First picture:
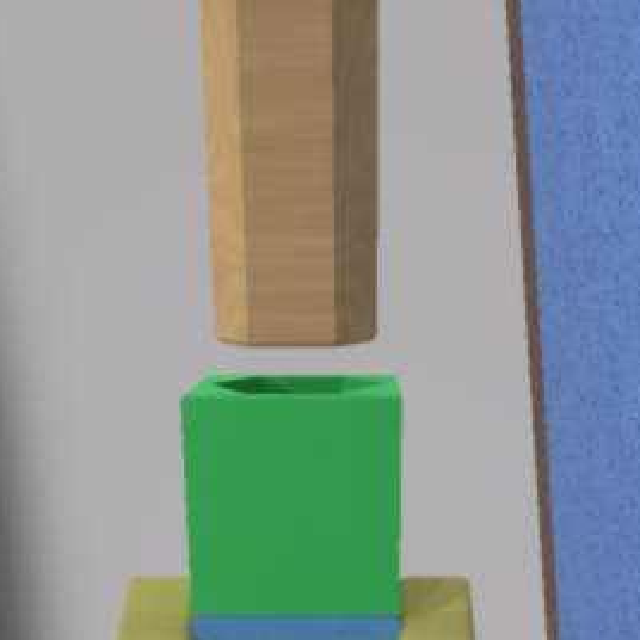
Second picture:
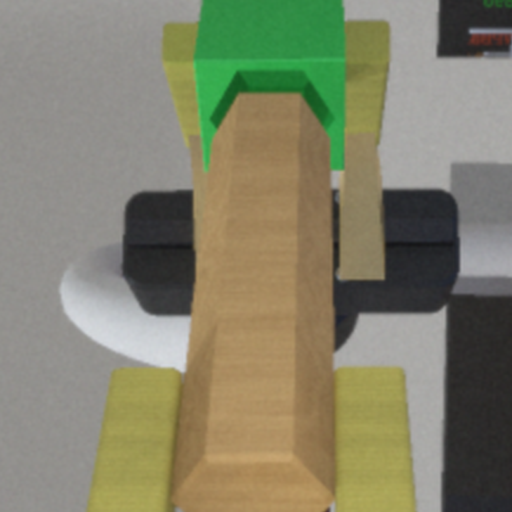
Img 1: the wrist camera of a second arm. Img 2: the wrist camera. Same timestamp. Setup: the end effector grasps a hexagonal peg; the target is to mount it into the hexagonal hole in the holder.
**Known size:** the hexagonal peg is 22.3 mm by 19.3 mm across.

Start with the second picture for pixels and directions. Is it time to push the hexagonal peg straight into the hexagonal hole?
Yes. It's lined up and straight, so guide it straight in.
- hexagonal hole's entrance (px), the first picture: (296, 384)
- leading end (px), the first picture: (296, 342)
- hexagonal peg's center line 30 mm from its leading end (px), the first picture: (291, 102)
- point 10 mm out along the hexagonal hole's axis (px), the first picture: (295, 309)
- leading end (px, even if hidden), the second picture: (271, 136)
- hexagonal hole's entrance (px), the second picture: (272, 118)
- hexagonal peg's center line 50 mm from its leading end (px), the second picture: (261, 321)
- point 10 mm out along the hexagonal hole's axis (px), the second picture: (270, 149)
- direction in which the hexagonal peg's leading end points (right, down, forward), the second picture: [0.00, -0.73, 0.69]
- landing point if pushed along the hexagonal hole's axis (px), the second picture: (272, 119)
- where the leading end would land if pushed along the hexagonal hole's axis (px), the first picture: (296, 384)
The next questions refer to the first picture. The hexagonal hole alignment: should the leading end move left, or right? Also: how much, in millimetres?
0.0 mm
